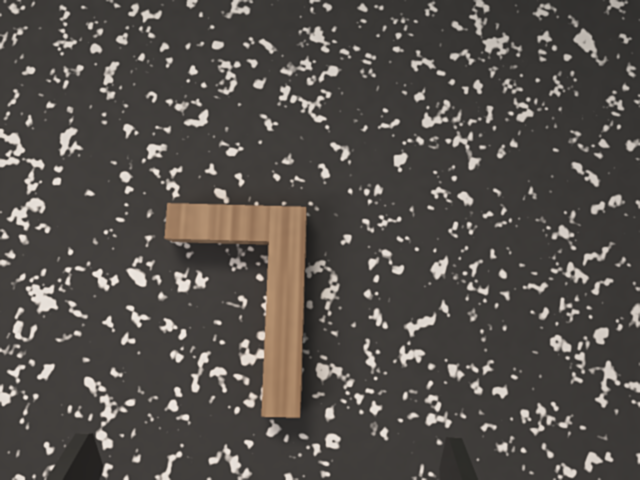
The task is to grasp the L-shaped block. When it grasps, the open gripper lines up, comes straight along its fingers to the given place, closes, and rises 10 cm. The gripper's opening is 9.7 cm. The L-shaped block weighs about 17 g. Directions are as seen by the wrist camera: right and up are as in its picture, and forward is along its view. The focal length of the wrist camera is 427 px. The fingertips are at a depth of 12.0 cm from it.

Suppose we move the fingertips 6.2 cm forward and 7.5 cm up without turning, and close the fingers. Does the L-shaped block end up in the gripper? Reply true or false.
false

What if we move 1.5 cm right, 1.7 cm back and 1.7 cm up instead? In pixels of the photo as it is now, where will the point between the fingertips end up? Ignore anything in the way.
(324, 417)

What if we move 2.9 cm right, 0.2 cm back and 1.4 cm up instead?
(373, 403)

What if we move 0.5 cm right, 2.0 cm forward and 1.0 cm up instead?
(294, 391)
